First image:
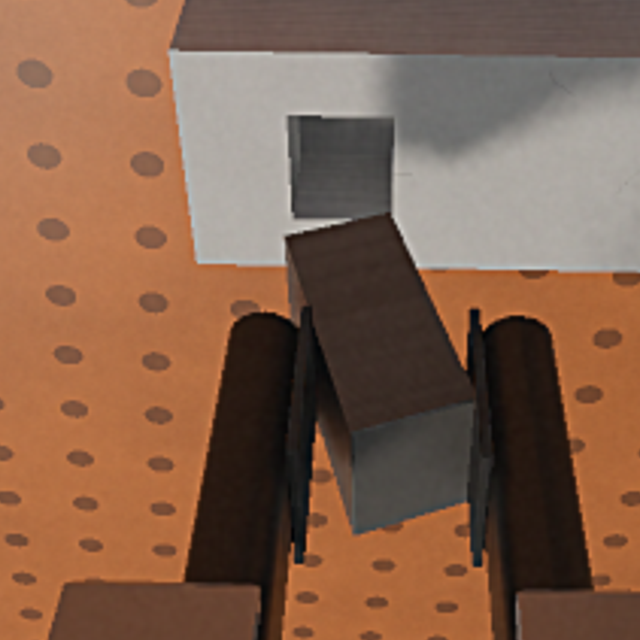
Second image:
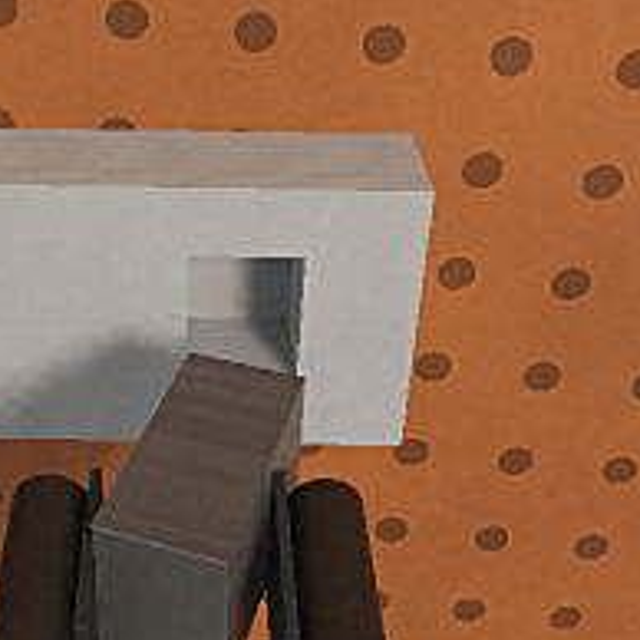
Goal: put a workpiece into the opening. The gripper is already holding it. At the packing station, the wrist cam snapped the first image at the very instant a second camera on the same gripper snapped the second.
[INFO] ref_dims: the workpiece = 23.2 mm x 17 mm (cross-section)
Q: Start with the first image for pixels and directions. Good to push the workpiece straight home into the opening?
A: Not yet. Tilt the workpiece's rear end 19° to the left, pivoting on its tip. Move the workpiece 0.8 mm to the left and 0.9 mm further from the camera. Then slide it straight in.
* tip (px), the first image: (339, 274)
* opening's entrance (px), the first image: (341, 170)
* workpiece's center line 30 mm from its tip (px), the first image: (398, 431)
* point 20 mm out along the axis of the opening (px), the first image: (335, 251)
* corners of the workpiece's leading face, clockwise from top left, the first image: (283, 234), (390, 210), (389, 311), (290, 335)
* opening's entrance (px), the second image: (243, 321)
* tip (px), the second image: (244, 427)
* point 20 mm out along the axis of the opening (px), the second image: (249, 397)
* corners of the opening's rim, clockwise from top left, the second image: (188, 255), (305, 257), (296, 382), (186, 380)
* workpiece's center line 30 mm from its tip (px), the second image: (175, 577)
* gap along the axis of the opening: 25.8 mm
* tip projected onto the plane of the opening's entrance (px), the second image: (238, 325)
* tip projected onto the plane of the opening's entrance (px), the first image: (346, 167)
